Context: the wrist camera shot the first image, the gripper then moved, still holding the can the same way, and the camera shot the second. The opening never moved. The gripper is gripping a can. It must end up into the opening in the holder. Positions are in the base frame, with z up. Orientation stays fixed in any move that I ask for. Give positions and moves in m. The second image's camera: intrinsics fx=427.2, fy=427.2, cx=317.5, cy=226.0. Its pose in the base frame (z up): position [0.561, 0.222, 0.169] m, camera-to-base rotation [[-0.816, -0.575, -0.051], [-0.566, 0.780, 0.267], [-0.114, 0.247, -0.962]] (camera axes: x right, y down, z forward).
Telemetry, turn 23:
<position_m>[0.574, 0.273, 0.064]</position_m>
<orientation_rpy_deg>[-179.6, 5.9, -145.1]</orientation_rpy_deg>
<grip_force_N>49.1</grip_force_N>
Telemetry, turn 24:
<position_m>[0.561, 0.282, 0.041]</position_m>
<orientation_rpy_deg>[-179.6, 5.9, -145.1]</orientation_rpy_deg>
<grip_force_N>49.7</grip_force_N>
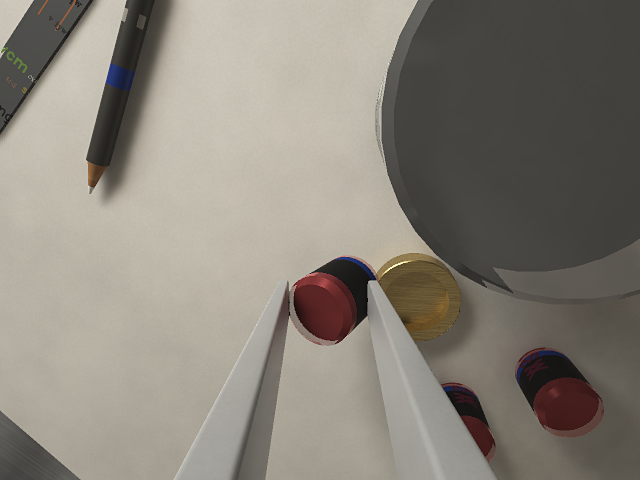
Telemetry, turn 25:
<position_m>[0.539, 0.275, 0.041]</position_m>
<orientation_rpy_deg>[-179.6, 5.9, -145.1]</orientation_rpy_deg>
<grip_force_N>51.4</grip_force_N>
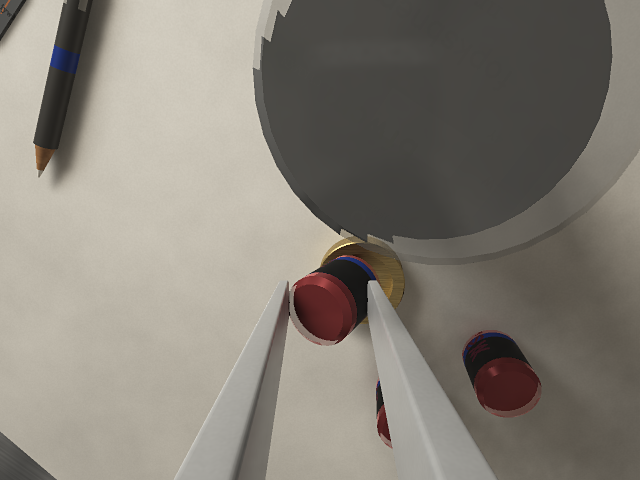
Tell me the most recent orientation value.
[-179.6, 5.9, -145.1]

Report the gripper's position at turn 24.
[0.561, 0.282, 0.041]
